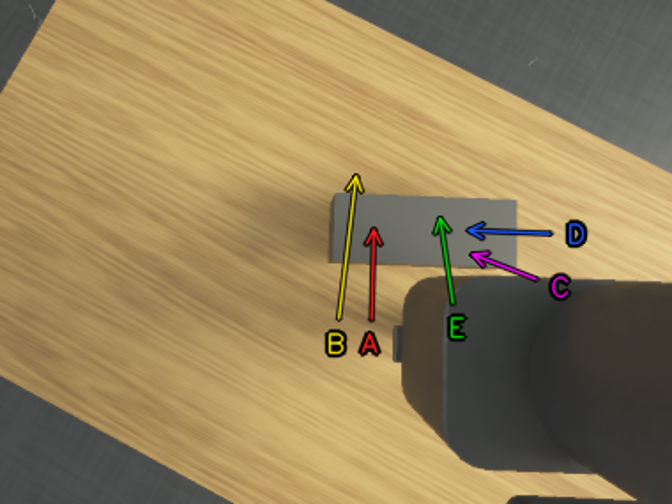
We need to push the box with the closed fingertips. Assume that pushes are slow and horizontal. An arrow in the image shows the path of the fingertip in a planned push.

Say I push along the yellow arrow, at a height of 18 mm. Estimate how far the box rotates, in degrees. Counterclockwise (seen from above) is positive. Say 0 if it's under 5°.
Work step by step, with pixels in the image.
The push goes from [338, 319] to [356, 176].
In the image, it goes mostly up.
The center of mass is at [417, 233].
The push's line passes left of the center of mass.
Pushing up, left of the center of mass, turns it clockwise.
Answer: -52
